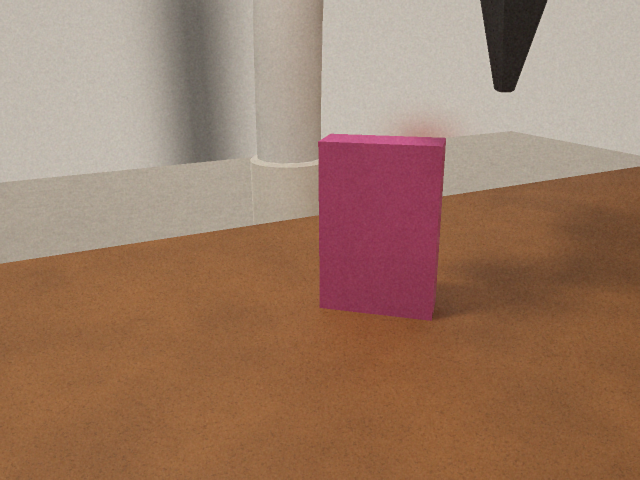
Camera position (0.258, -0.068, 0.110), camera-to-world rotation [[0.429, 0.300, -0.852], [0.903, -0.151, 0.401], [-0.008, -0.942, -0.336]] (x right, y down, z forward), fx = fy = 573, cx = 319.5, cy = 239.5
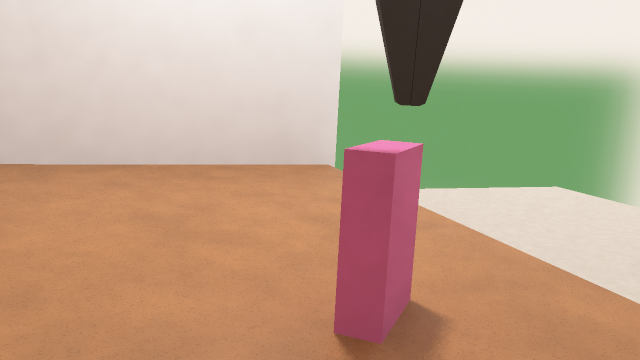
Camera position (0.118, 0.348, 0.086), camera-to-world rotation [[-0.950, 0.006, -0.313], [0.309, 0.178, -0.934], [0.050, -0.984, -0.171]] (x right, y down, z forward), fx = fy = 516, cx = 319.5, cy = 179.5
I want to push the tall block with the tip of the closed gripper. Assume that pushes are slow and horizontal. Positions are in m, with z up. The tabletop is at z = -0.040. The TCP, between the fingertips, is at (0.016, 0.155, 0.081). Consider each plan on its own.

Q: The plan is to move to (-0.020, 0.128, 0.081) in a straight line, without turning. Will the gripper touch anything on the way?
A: No.

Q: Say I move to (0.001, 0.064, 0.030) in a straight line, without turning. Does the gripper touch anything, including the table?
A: Yes.

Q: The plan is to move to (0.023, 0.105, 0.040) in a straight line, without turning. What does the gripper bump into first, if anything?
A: The tall block
